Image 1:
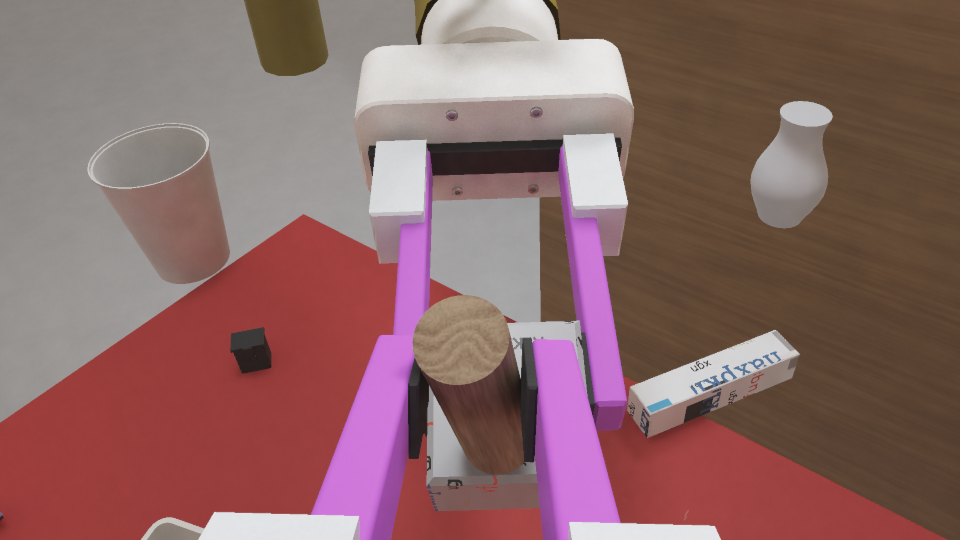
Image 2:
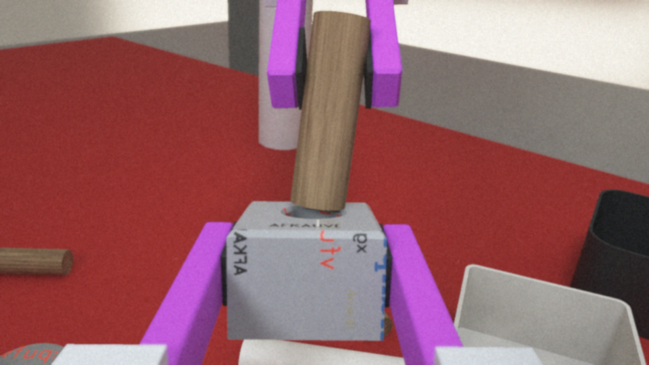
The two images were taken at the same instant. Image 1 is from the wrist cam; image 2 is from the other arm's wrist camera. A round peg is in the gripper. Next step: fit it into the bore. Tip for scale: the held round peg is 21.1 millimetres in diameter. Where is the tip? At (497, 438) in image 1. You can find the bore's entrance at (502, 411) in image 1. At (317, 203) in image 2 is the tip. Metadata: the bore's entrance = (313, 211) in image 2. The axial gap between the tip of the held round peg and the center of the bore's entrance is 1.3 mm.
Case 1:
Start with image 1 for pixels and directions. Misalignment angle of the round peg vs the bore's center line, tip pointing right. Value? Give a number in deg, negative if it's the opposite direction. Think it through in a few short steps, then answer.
Tip at (497, 438)
50 mm back along its center line: (473, 373)
If it were straight, that would be at (497, 374)
The difference has a component of 23.8 px left
At about 4.24 px/mm, that's 23.8 / 4.24 = 5.6 mm
Its tail end leans asin(5.6 / 50) = 6° that way, so its tip points right
Answer: 6
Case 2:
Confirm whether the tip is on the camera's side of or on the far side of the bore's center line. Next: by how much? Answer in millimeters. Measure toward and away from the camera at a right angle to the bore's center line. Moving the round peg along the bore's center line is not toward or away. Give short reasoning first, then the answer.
Image 1: tip at (497, 438), bore at (502, 411)
Image 2: tip at (317, 203), bore at (313, 211)
Let g be the gap along the axis, d the offset away from image 1's camera, and s the offset to the right in image 1
s ≈ -1.2 mm
In image 1 it looks -7.8 mm out along the axis: 0.33 g + 0.94 d + 0.01 s = -7.8
In image 2 it looks 3.0 mm out along the axis: 0.98 g - 0.2 d + 0.01 s = 3.0
Solving: g = 1.3 mm, d = -8.7 mm
Answer: camera's side, 8.7 mm
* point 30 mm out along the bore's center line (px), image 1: (502, 373)
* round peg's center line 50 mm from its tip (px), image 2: (335, 71)
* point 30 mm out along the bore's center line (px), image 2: (314, 129)
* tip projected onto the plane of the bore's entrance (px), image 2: (317, 207)
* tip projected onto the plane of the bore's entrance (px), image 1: (497, 440)
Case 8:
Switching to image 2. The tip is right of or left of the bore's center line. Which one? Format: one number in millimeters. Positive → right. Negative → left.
1.5
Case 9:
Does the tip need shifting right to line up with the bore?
no
